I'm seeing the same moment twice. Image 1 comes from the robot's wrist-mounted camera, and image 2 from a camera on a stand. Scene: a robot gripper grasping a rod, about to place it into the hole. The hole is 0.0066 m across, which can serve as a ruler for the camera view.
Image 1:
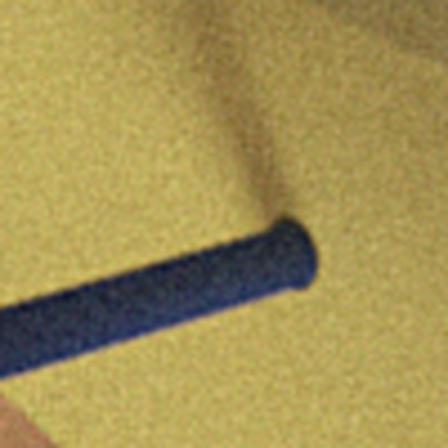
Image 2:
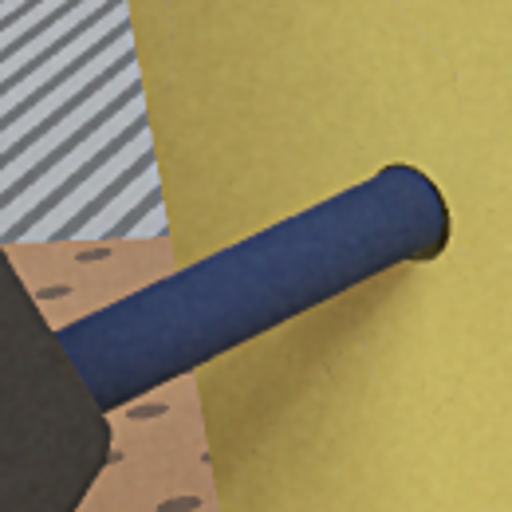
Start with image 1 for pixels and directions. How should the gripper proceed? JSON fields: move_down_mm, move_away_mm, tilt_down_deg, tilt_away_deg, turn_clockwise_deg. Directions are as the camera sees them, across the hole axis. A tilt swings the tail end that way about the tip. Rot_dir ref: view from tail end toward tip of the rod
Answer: {"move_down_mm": -0.2, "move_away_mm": 0.2, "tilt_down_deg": 0, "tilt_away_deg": 0, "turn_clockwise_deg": 0}
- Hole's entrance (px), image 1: (292,253)
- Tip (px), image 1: (293,255)
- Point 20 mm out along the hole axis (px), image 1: (96,311)
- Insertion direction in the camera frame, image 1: [0.85, -0.23, 0.47]
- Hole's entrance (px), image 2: (409,213)
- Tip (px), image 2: (407,208)
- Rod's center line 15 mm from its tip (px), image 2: (250,287)
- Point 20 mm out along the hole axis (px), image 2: (196,319)
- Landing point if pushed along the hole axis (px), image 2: (409,208)
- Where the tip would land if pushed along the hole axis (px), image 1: (294,255)
